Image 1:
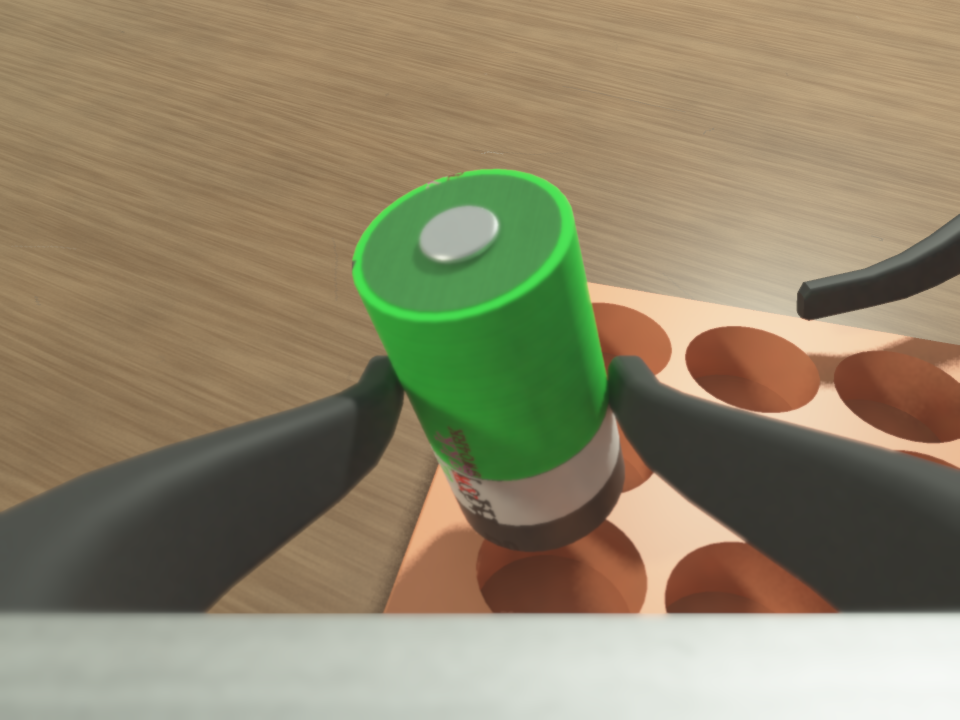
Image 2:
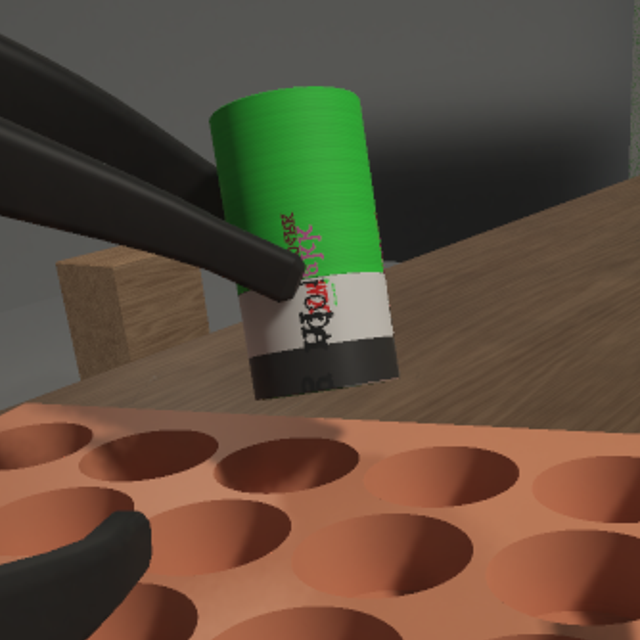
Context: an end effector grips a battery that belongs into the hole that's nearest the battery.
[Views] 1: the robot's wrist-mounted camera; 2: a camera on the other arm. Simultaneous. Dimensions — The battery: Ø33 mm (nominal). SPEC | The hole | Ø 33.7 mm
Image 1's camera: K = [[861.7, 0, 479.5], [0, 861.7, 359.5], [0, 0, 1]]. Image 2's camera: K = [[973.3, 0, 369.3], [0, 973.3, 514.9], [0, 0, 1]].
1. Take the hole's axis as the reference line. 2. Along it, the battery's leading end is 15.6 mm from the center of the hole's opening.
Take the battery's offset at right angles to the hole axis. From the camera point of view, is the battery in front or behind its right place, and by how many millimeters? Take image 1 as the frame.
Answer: Behind, 9.3 mm
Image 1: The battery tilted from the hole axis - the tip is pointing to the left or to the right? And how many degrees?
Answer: 15° right
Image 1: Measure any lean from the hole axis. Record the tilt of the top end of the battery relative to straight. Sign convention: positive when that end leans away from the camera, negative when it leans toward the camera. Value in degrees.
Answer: -9°
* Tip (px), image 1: [539, 477]
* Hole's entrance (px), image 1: [561, 570]
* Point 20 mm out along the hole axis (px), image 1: [572, 504]
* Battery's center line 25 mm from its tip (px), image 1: [512, 395]
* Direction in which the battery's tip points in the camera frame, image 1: [0.24, 0.66, 0.71]
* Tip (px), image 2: [327, 390]
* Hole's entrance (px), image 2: [286, 463]
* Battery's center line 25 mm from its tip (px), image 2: [310, 278]
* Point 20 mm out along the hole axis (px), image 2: [275, 380]
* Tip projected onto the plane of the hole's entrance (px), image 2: [334, 454]
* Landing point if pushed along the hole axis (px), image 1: [533, 527]
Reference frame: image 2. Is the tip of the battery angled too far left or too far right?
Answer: Too far right
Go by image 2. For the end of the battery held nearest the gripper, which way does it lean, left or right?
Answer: left
